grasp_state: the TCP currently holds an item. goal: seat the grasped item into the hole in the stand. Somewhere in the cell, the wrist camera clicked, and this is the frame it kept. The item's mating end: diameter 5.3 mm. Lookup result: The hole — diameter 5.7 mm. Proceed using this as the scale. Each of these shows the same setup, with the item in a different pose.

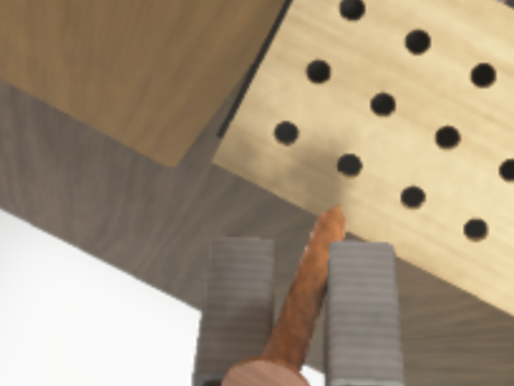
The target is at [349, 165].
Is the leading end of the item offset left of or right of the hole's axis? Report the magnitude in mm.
1.8 mm left
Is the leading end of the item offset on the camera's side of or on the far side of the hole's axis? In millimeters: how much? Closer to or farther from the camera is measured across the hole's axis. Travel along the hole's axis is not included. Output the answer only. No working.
3.0 mm to the camera's side
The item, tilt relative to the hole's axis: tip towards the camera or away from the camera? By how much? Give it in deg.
1° towards
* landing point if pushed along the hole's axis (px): [342, 152]
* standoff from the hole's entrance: 29.9 mm

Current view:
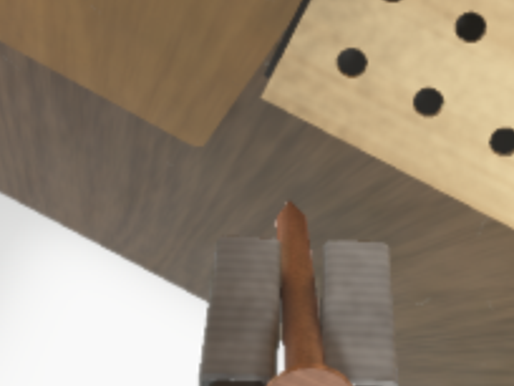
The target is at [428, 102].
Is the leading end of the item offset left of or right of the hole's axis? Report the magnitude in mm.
23.5 mm left
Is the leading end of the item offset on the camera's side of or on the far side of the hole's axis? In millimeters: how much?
20.6 mm to the far side
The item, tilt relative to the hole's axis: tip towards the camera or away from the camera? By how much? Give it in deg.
1° towards
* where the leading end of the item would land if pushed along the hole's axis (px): [291, 195]
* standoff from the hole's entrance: 3.5 mm

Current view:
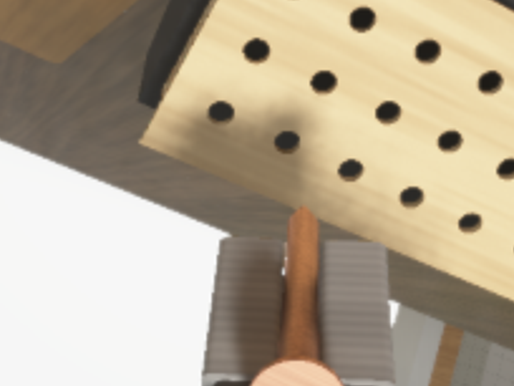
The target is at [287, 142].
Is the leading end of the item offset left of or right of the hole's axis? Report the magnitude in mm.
1.3 mm right
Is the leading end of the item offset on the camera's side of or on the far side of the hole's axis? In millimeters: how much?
0.2 mm to the far side
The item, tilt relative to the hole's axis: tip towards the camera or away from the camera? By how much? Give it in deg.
12° away
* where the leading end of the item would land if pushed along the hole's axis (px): [293, 142]
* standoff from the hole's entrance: 23.5 mm

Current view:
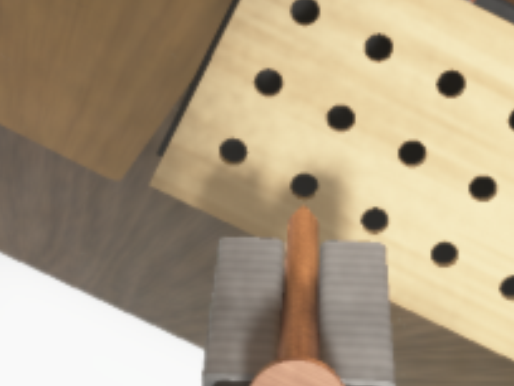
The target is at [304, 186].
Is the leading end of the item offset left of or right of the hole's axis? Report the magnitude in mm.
0.0 mm
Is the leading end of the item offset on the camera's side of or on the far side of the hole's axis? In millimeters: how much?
0.0 mm
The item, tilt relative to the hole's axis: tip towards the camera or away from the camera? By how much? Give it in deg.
0°
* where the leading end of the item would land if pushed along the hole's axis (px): [304, 186]
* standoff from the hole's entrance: 10.1 mm

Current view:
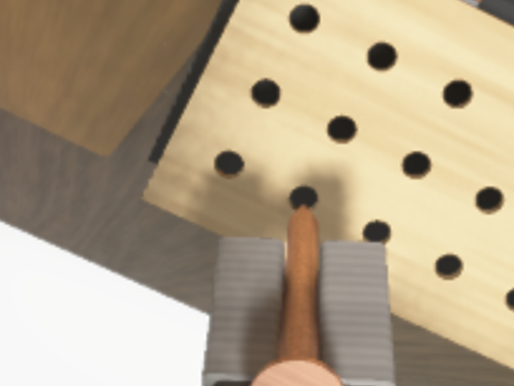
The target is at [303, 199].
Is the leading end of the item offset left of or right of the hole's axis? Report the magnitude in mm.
0.0 mm
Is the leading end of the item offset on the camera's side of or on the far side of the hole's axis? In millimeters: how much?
0.0 mm
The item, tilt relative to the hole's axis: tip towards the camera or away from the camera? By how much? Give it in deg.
3° away
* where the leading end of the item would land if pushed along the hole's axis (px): [303, 199]
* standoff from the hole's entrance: 3.1 mm

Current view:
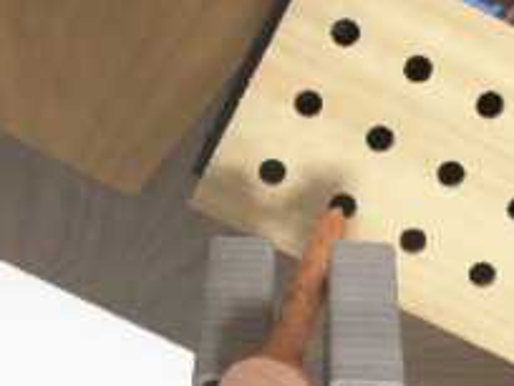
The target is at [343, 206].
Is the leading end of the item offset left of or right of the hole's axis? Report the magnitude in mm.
0.8 mm left
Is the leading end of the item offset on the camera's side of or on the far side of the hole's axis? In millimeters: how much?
4.1 mm to the camera's side
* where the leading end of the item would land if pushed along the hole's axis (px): [337, 187]
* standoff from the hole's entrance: 10.6 mm

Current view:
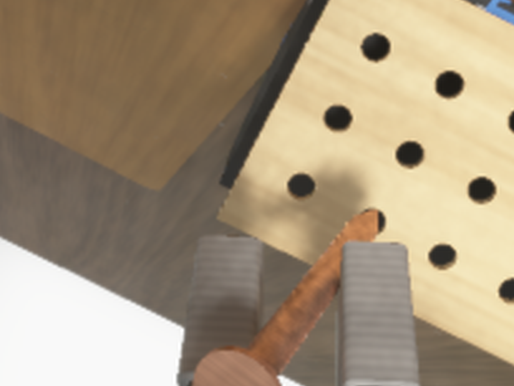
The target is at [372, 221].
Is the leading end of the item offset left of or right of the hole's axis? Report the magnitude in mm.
0.9 mm right
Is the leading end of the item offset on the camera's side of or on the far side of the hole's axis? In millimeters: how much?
6.6 mm to the camera's side
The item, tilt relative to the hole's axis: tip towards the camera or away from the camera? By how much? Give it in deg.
2° away
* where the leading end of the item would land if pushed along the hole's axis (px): [373, 189]
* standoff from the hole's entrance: 10.4 mm
